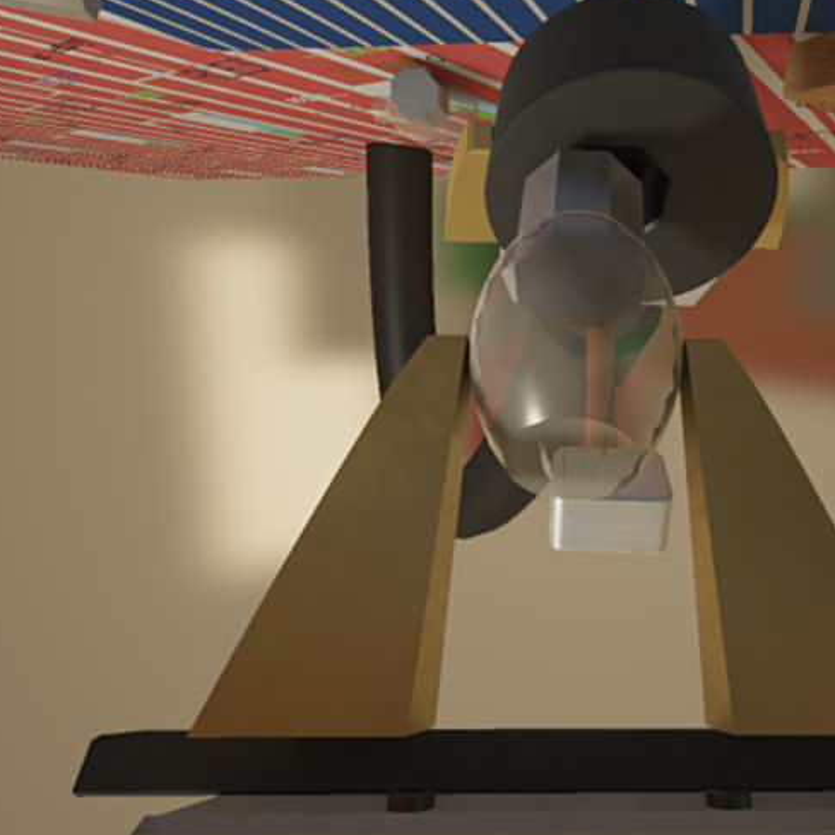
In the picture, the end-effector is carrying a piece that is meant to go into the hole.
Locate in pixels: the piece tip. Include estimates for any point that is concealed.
[583, 196]
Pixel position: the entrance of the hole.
[610, 198]
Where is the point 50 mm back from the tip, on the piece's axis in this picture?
[576, 369]
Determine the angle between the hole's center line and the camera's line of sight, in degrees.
39°
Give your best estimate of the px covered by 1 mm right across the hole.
4.0
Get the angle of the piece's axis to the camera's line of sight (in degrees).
39°
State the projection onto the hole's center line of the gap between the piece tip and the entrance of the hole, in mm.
5 mm
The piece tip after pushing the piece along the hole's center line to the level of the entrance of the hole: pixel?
[583, 184]
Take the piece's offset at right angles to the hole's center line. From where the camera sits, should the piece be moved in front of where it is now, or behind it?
behind
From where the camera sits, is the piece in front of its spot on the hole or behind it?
in front
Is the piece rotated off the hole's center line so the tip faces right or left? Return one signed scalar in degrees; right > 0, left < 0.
1
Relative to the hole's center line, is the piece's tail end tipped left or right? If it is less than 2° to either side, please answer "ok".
ok
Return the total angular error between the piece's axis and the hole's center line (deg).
1°
